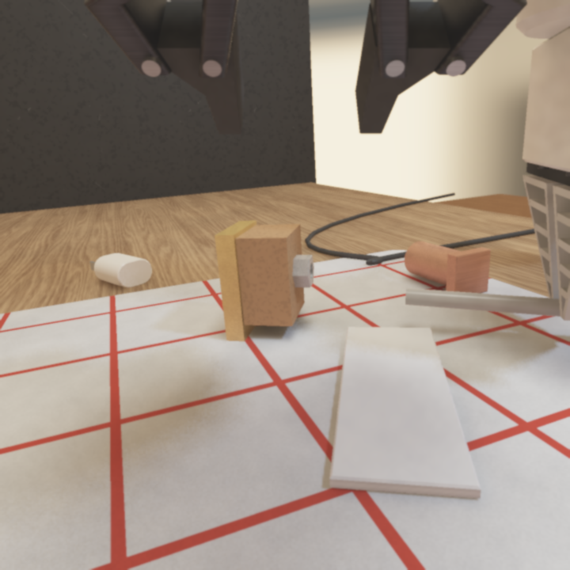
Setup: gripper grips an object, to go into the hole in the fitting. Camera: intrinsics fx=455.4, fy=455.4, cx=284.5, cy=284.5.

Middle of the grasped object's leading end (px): (406, 296)
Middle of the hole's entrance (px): (311, 271)
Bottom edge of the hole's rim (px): (311, 279)
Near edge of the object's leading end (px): (405, 296)
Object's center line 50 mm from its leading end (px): (530, 305)
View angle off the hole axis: 80 deg
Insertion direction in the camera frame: [-0.97, -0.01, 0.23]
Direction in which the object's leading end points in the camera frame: [-0.95, -0.07, 0.31]
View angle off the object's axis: 87 deg
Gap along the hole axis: 42.3 mm
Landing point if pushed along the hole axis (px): (313, 295)

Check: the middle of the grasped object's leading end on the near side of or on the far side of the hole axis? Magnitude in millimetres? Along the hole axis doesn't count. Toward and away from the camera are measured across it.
Hard to tell from this view: probably between 0.0 mm and 12.0 mm to the far side. A closer look or another angle would help.

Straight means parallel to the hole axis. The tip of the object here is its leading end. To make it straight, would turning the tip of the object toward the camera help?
Yes

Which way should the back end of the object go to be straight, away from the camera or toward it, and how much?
Away from the camera, 5 degrees.
